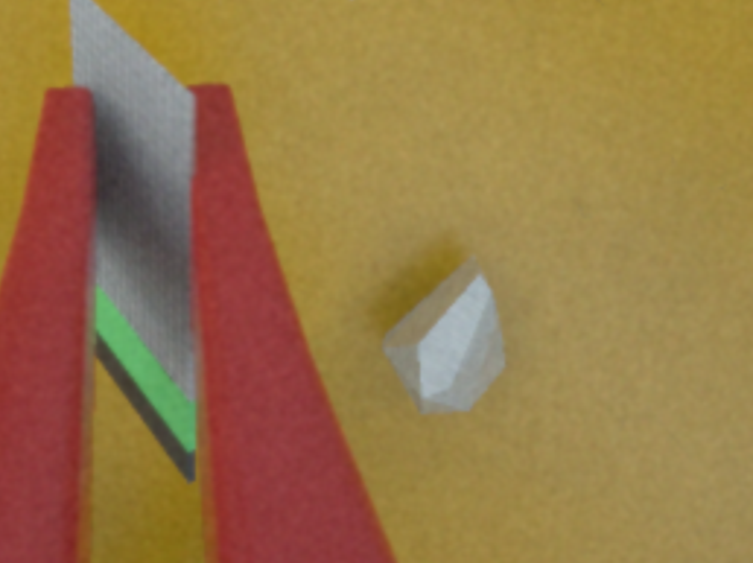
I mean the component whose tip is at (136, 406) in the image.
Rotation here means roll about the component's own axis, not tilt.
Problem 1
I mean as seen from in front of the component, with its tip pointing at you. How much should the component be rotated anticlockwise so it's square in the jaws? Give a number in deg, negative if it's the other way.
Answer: 31.0

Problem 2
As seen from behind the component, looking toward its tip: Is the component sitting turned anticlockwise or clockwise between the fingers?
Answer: Anticlockwise
